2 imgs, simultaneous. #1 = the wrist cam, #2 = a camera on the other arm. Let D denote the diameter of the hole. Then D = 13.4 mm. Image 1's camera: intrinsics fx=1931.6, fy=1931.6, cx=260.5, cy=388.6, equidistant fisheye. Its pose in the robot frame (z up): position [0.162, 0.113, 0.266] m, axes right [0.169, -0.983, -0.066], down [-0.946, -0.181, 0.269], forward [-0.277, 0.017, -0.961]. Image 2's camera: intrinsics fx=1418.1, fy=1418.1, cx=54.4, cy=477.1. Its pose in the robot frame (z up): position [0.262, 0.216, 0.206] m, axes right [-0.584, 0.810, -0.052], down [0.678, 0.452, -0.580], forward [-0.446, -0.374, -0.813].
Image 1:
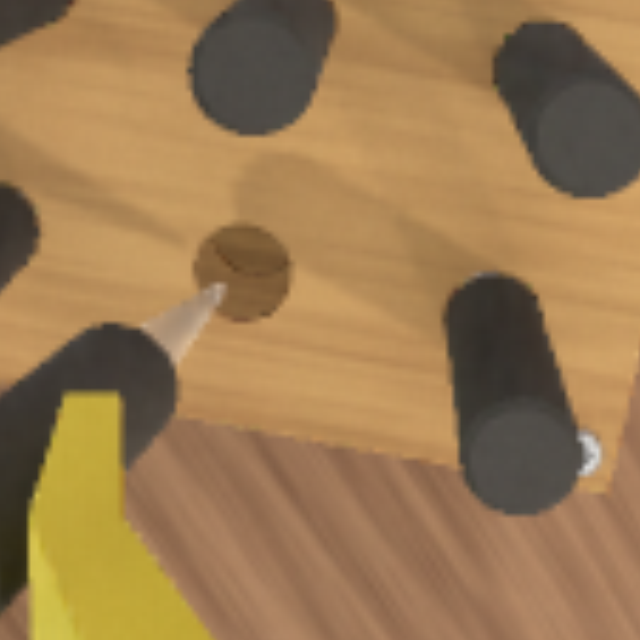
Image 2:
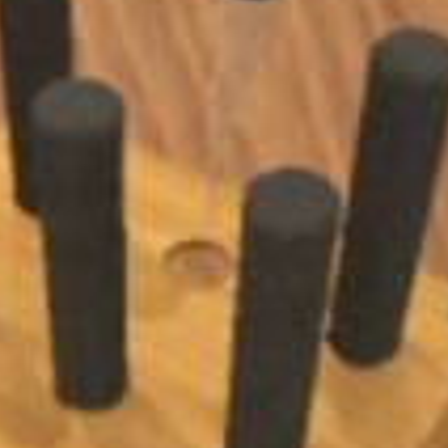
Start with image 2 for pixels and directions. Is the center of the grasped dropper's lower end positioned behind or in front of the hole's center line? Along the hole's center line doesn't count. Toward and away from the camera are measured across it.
in front

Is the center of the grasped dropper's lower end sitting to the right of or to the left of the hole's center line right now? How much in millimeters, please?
1.5 mm right

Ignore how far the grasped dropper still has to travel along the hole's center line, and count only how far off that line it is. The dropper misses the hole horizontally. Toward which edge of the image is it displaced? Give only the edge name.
right

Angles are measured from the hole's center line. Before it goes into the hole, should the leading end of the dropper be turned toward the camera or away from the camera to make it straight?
toward

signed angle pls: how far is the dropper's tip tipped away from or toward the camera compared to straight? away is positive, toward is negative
+4.1°
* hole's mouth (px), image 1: [241, 273]
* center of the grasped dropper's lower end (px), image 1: [219, 288]
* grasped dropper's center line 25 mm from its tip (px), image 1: [177, 328]
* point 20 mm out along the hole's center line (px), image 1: [229, 307]
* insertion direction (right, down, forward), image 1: [0.07, -0.27, 0.96]
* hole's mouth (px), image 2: [197, 265]
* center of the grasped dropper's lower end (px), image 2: [207, 220]
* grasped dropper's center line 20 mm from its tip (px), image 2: [222, 138]
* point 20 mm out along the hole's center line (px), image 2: [200, 183]
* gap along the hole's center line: 12.8 mm
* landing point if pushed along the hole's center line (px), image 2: [205, 271]
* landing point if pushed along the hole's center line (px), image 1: [227, 267]

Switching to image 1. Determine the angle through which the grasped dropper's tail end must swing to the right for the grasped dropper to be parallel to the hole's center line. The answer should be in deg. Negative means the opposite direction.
6.1

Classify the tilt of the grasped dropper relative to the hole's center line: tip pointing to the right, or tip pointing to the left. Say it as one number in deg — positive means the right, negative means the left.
6.1
